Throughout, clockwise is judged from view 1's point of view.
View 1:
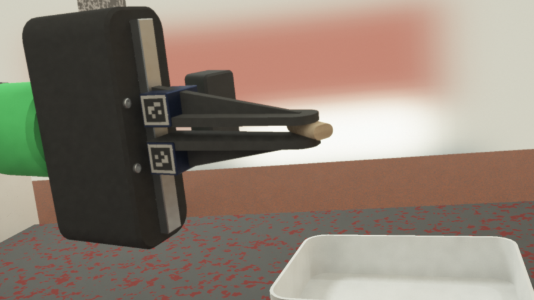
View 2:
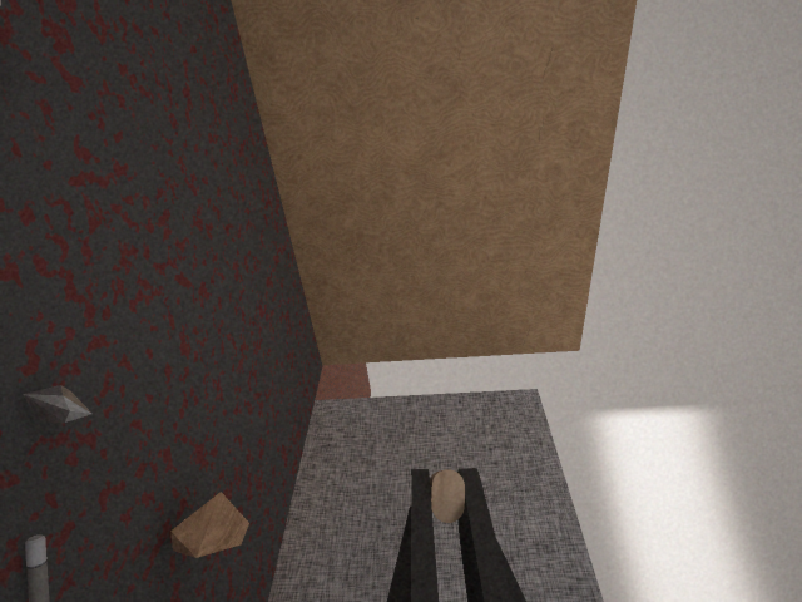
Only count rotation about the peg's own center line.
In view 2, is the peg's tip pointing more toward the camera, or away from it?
away
